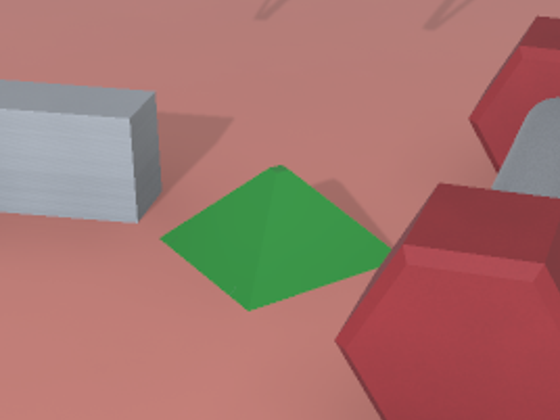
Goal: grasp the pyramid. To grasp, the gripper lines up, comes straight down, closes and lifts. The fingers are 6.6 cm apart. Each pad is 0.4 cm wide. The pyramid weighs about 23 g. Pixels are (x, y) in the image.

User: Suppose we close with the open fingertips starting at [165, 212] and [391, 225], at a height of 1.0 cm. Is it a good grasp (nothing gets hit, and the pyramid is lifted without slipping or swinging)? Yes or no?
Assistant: No
